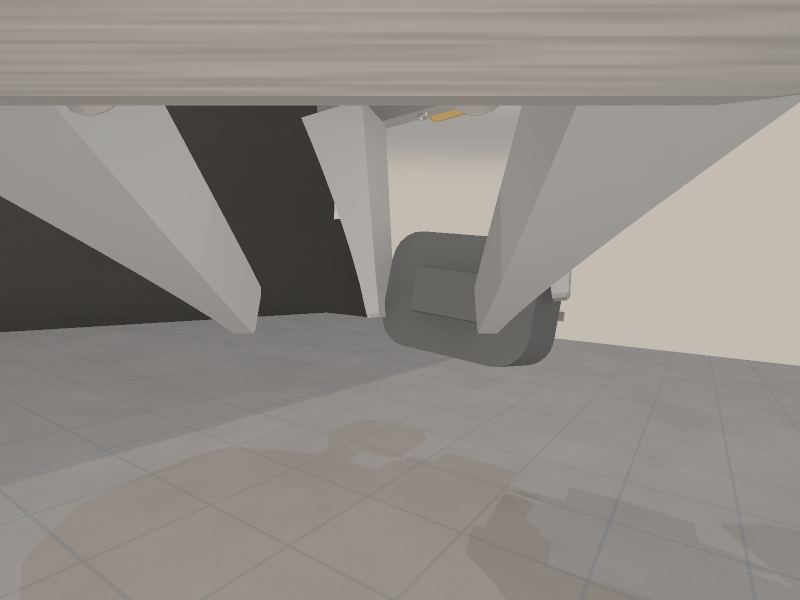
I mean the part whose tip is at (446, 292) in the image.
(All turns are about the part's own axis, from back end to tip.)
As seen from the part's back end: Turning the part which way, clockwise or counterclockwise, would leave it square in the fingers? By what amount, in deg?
Clockwise, 16°

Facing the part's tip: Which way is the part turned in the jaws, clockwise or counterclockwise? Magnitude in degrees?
Clockwise, 16°

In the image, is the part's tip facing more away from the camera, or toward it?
Toward
